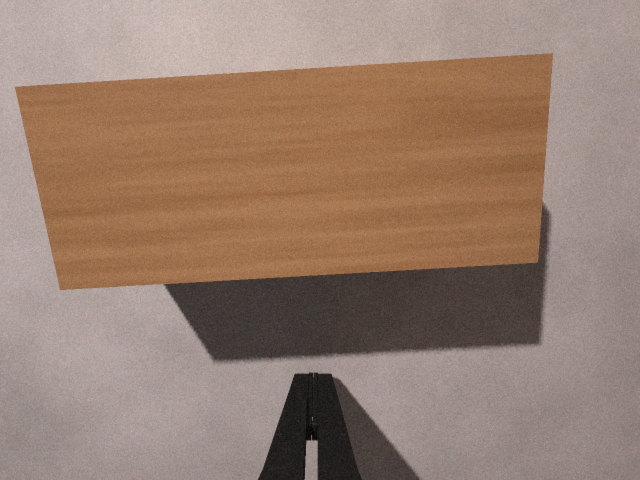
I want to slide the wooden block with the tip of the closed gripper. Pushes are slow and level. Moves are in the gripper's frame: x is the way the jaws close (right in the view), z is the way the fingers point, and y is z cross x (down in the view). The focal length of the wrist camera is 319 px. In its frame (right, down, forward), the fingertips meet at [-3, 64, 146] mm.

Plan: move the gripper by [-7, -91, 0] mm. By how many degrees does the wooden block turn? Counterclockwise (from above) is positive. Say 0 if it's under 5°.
0

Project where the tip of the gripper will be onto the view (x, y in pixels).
[296, 177]

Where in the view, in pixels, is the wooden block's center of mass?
[296, 179]

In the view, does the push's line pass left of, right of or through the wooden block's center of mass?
Through it

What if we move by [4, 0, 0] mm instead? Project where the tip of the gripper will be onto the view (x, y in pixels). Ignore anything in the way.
[321, 379]
